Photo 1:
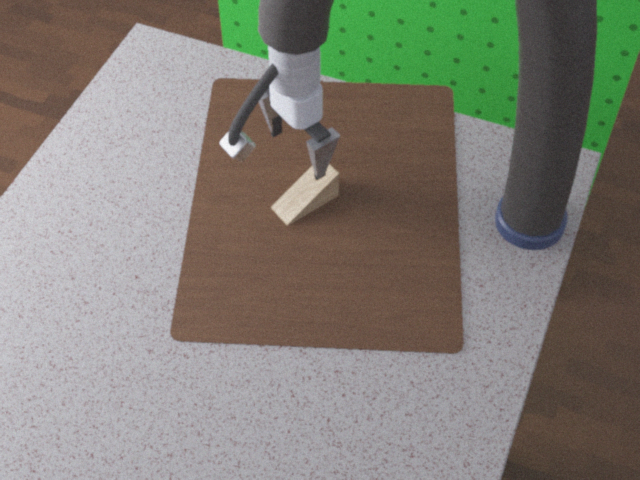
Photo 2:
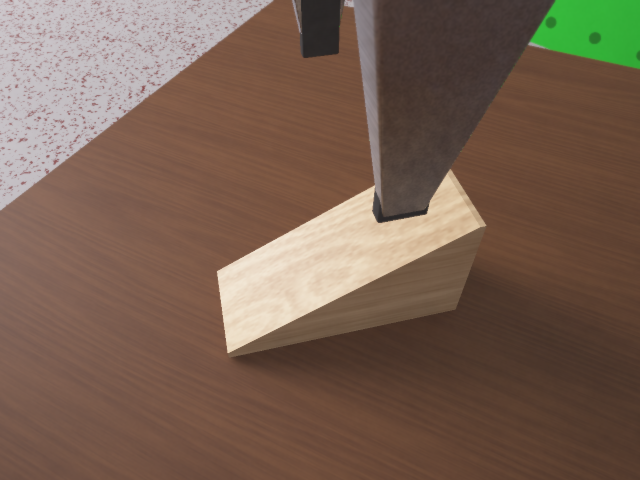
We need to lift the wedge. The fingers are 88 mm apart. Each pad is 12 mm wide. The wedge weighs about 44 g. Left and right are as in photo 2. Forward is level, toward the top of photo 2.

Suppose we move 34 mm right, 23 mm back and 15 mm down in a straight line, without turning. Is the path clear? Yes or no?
Yes
